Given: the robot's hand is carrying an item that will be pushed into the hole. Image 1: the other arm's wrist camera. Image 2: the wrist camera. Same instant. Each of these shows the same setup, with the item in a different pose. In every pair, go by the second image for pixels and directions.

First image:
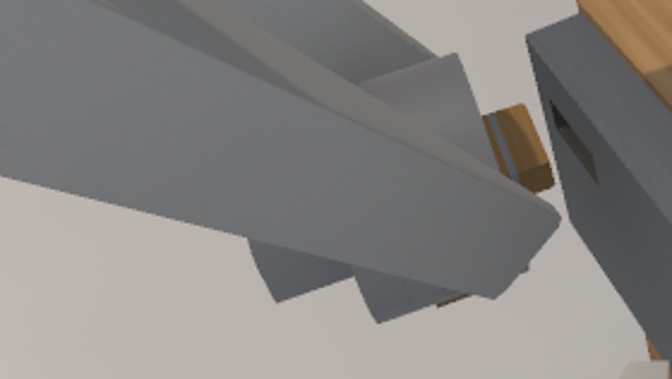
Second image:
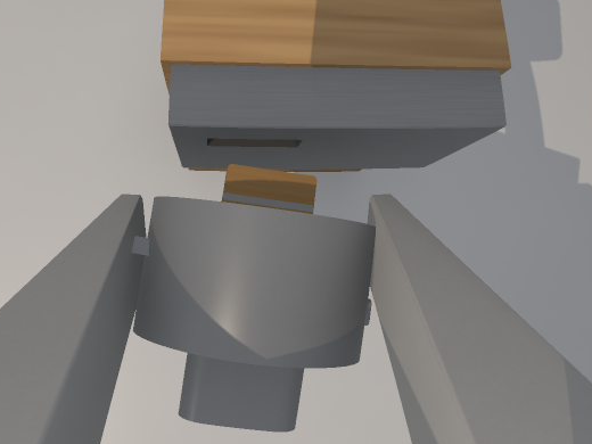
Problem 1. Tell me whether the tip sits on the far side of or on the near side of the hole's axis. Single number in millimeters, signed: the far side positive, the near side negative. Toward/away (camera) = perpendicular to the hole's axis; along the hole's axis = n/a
-5.1

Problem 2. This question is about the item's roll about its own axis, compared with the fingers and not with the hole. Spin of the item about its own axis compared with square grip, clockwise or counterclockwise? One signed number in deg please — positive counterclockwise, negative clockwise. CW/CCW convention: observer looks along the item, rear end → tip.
-5

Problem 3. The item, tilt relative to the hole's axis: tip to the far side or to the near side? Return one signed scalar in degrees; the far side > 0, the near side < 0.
0

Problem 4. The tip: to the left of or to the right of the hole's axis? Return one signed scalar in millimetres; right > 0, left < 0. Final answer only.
3.4

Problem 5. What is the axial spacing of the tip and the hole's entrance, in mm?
6.7 mm

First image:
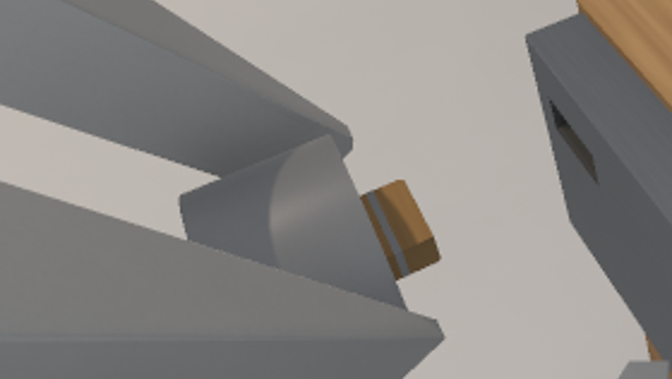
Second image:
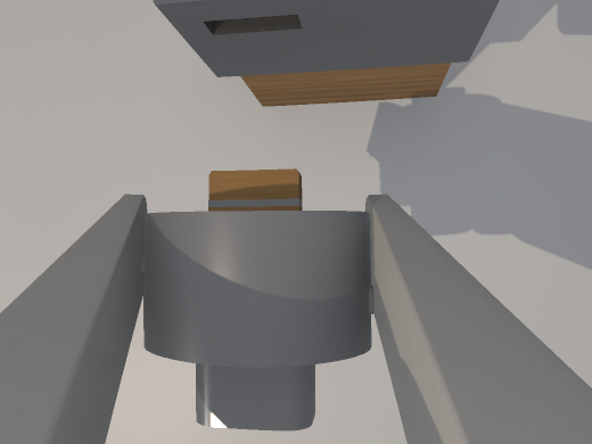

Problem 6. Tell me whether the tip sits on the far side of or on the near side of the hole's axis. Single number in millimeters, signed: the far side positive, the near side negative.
2.1

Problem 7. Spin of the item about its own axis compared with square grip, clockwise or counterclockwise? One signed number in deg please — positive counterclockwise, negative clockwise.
10

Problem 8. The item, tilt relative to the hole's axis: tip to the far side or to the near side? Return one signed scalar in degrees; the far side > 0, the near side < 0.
0

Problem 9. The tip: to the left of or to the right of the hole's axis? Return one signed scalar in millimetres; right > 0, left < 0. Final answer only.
0.4

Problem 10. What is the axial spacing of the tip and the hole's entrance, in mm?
28.9 mm

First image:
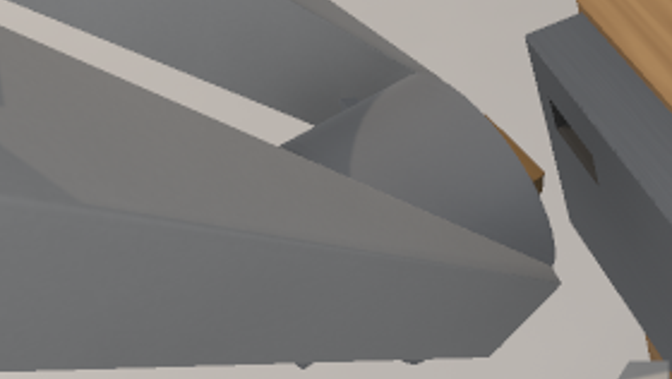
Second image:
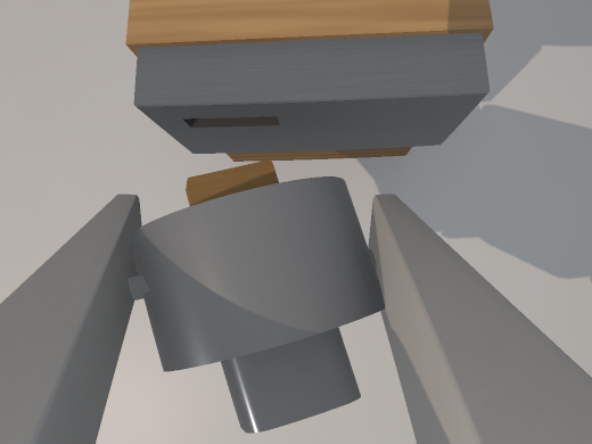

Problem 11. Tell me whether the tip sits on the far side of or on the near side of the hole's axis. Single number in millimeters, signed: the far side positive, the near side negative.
-3.0

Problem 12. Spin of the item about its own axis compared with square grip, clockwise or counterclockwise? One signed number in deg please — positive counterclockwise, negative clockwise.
-9

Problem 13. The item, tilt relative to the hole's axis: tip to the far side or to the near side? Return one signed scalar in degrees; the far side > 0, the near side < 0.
7

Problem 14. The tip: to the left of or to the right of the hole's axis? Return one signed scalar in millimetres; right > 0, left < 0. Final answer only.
-0.8

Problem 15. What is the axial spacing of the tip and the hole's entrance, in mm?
10.7 mm

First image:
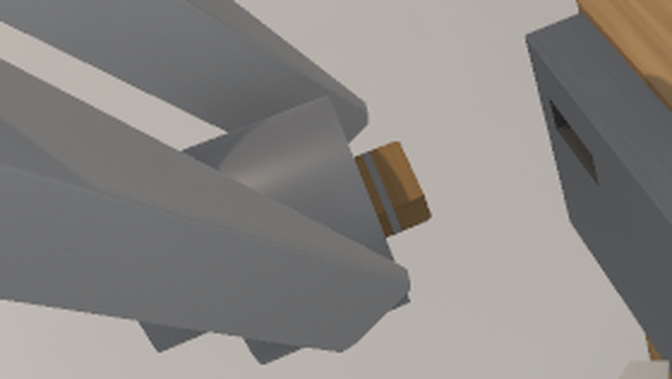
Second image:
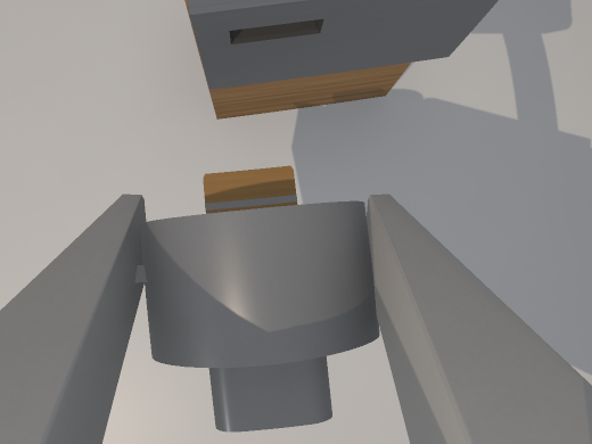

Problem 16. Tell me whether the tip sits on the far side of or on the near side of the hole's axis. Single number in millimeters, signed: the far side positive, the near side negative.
0.8

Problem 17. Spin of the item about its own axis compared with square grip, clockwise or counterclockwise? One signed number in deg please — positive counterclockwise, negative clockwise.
0

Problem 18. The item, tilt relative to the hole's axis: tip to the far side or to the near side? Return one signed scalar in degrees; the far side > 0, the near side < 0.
0

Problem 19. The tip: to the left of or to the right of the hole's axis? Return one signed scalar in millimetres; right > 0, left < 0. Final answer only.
-9.4

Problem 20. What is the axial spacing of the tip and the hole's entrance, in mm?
26.9 mm

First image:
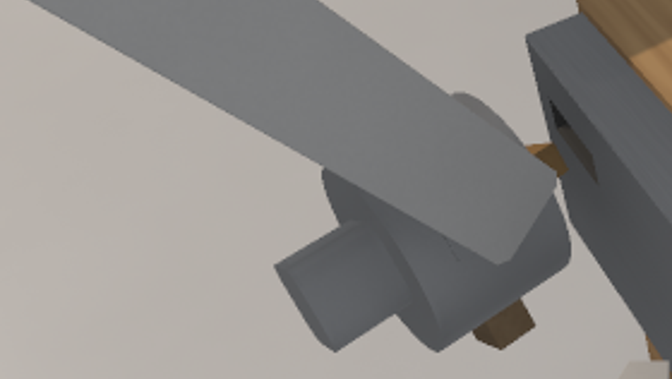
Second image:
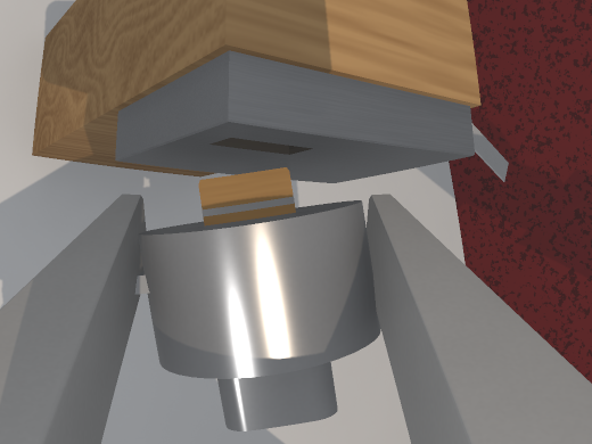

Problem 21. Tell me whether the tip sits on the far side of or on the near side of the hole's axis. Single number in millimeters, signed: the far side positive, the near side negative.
1.0

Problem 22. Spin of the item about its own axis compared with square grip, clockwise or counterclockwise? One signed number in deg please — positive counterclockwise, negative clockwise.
-1

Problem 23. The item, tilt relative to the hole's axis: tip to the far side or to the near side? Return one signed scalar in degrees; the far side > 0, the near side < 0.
-7

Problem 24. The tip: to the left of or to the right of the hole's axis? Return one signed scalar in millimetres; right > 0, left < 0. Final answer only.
-3.6

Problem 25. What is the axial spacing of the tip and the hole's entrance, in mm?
5.0 mm
